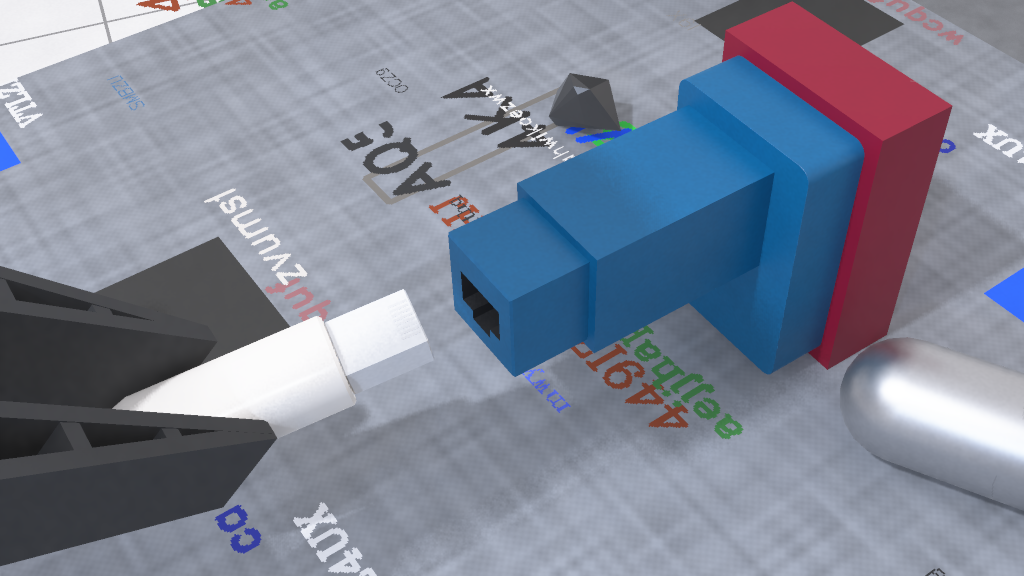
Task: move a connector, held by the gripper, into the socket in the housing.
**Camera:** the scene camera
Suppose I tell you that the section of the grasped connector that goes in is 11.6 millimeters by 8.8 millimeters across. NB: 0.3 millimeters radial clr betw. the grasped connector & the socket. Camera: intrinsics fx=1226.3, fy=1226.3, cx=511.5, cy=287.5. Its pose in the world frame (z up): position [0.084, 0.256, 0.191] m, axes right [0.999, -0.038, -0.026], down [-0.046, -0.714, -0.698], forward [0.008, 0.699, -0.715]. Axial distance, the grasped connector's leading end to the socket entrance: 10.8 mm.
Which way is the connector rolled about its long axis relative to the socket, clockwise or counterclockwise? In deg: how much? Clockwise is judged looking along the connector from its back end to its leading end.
Clockwise, 7.5 degrees

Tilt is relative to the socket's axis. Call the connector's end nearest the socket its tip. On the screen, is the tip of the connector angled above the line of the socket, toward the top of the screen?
No

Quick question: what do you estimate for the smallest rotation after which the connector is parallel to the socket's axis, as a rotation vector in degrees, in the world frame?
[-5, 8, 12]

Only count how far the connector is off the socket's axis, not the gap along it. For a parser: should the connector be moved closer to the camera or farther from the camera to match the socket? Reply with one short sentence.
It should be moved closer to the camera.

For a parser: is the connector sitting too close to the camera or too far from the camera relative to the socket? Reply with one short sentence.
It is too far from the camera.

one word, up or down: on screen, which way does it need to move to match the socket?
down

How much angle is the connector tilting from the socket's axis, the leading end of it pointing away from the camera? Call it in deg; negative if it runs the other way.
-14.8

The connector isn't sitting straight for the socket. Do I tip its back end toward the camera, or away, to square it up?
Toward

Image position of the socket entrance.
[480, 305]

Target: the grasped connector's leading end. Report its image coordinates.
[419, 324]

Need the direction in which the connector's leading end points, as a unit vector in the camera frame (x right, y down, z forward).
[0.91, -0.39, 0.12]

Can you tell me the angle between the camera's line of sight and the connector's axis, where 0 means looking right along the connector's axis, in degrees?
87.8 degrees

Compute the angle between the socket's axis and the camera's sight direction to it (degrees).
70.0 degrees

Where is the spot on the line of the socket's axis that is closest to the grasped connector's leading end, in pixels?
[426, 332]

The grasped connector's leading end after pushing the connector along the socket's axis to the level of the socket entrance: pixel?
[473, 298]
